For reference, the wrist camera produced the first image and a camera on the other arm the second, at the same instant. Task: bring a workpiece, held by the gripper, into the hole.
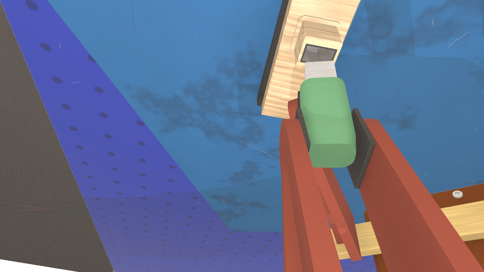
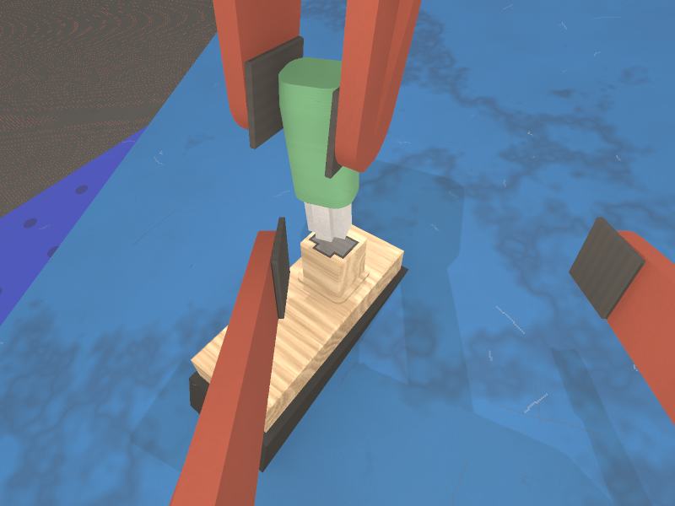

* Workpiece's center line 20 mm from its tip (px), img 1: (322, 98)
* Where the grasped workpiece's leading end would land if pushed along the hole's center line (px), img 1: (317, 59)
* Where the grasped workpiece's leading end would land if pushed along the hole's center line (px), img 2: (330, 244)
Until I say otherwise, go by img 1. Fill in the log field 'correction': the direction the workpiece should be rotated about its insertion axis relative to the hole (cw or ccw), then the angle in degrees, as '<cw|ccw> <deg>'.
cw 16
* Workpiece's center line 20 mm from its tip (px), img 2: (325, 176)
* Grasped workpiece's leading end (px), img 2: (330, 227)
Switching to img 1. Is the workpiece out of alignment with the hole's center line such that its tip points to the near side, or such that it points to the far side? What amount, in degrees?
4° to the near side
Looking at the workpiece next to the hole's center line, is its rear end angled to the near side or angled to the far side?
Far side
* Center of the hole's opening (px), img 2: (333, 241)
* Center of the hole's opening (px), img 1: (318, 55)
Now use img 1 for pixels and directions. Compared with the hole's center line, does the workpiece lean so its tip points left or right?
Right
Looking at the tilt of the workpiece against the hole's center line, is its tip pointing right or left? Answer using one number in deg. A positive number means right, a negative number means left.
3
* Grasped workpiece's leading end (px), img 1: (318, 67)
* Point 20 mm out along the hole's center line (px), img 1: (323, 80)
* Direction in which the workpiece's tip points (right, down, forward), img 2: [0.06, 0.63, 0.78]
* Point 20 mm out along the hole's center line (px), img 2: (333, 192)
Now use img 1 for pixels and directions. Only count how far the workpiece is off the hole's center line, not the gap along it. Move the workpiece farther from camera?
No
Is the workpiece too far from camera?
Yes
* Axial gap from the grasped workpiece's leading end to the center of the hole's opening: 7.3 mm
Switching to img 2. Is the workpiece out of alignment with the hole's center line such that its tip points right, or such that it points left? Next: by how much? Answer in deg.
3° right
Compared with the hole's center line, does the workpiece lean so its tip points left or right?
Right
